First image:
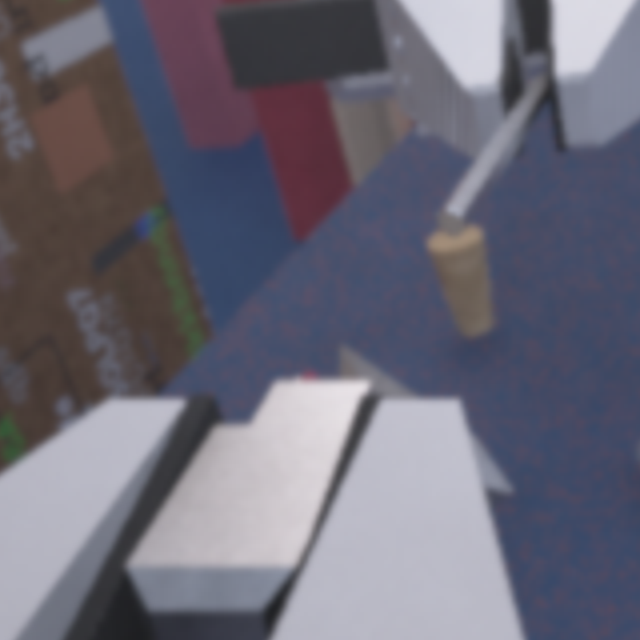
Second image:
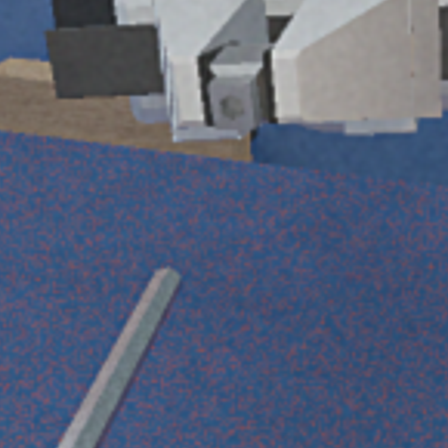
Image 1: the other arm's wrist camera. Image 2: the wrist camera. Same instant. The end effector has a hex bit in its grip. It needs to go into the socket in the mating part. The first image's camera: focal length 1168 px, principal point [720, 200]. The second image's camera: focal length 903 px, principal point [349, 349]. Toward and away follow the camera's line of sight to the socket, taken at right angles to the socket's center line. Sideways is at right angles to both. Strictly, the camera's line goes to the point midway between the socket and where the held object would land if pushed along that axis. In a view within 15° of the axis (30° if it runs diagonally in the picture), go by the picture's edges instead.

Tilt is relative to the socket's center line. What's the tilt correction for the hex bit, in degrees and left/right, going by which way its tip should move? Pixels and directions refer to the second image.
2° left
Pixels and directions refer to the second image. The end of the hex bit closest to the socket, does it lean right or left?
It leans right.
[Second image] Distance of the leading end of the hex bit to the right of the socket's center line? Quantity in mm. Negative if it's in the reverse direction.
2
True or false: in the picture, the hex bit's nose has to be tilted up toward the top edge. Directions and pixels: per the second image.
False
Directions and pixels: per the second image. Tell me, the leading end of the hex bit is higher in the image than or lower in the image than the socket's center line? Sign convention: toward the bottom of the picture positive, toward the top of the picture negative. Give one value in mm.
7
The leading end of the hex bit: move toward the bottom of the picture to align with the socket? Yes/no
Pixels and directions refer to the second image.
no
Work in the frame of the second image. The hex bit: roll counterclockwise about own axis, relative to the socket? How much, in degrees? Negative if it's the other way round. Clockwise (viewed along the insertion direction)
-13
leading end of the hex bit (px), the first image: [451, 223]
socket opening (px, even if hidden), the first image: [330, 425]
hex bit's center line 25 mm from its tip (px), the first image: [494, 158]
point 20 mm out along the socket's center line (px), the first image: [392, 300]
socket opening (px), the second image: [231, 107]
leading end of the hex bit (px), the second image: [169, 278]
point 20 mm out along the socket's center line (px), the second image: [205, 146]
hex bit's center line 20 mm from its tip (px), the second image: [121, 369]
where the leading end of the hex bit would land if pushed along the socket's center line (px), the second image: [245, 146]
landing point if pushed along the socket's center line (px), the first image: [325, 496]
